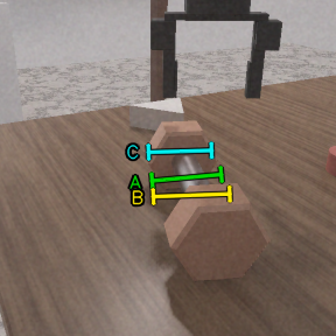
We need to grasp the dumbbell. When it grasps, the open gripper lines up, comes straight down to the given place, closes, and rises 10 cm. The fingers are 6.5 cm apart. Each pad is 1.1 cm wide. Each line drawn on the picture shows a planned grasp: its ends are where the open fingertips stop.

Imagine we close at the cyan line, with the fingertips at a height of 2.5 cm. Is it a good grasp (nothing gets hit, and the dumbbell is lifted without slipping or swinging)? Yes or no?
No
